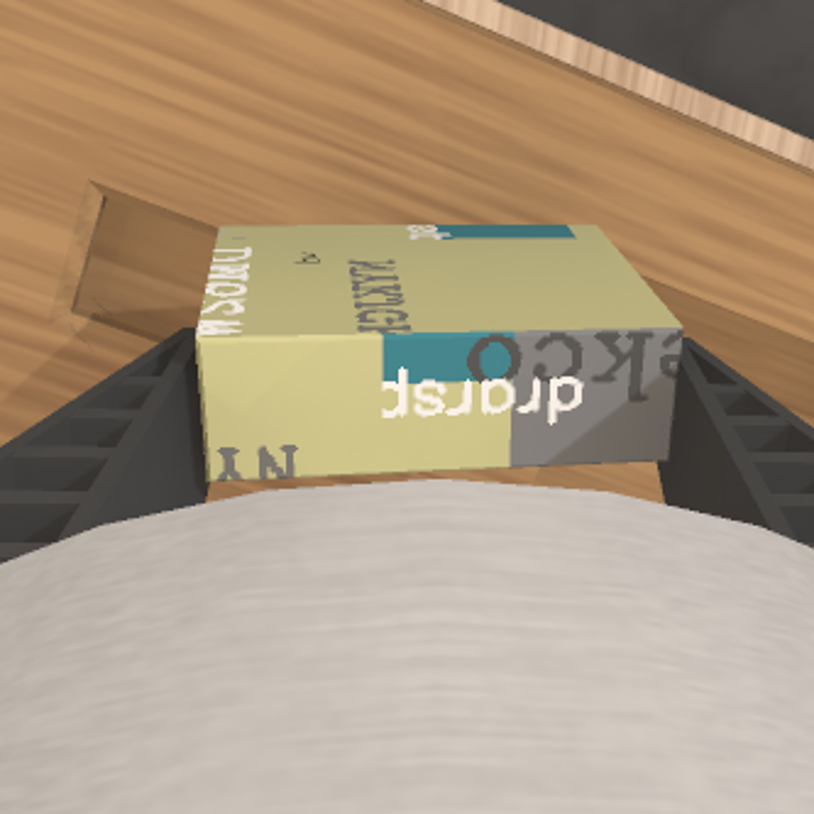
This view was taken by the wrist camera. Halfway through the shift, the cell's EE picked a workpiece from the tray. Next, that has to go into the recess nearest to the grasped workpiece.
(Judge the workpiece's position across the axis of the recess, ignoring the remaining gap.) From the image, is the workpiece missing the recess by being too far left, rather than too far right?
No
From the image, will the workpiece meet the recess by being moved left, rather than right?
Yes
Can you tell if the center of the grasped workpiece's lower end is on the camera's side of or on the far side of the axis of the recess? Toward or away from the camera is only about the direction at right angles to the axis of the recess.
Camera's side
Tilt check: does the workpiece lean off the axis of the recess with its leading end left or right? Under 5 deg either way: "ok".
Left
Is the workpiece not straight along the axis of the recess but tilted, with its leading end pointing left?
Yes
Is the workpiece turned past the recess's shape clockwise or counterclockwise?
counterclockwise
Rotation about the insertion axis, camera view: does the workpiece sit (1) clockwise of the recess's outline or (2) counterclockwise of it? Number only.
2
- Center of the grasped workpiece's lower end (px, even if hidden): (414, 281)
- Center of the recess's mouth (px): (265, 324)
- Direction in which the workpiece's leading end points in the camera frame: [-0.20, -0.41, 0.89]
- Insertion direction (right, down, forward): [-0.09, -0.38, 0.92]
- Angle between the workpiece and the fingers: 9.6 deg
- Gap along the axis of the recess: 7.1 mm
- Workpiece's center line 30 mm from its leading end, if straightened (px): (406, 360)
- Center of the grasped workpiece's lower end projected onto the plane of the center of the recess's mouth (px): (415, 266)
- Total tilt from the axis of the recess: 7.0 deg
